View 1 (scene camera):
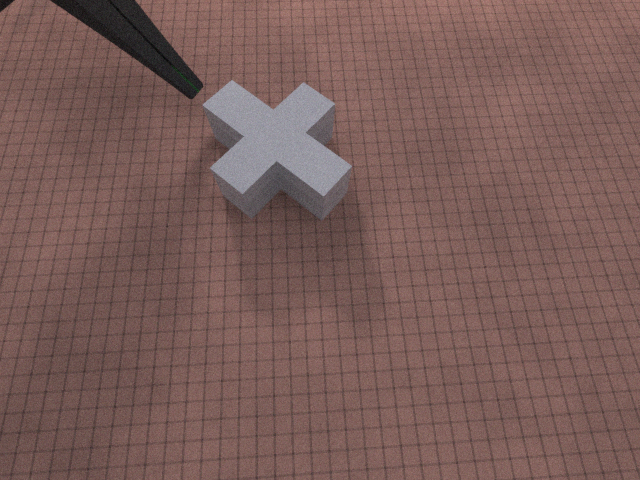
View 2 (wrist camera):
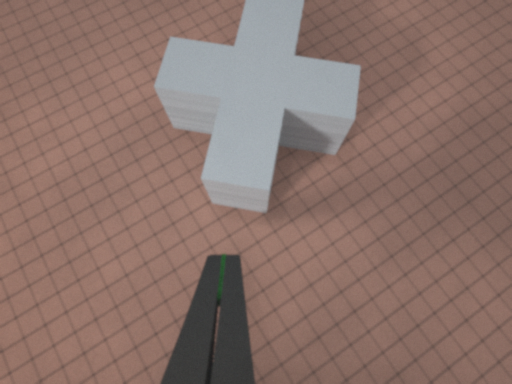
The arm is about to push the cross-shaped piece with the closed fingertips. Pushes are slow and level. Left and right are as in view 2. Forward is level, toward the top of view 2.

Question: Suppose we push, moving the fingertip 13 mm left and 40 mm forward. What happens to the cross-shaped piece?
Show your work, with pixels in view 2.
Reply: The push goes from (224, 258) to (197, 166).
In view 2, it goes mostly up.
The center of mass is at (258, 99).
The push's line passes left of the center of mass.
Pushing up, left of the center of mass, turns it clockwise.
Answer: It slides, and turns clockwise by about 10° (seen from above).
